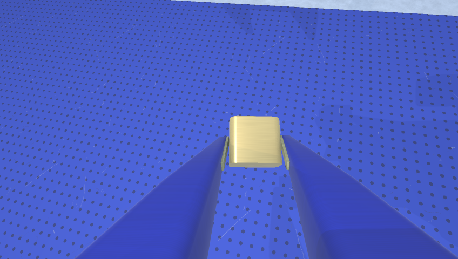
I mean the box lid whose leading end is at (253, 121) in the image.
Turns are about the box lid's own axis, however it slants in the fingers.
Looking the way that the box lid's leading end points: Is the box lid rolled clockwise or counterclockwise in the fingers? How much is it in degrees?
Clockwise, 8°
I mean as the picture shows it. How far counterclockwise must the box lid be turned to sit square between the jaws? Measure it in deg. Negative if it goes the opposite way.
8
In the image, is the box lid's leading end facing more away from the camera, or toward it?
Away
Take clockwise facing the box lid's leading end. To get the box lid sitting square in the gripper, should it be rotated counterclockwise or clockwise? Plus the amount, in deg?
Clockwise, 8°
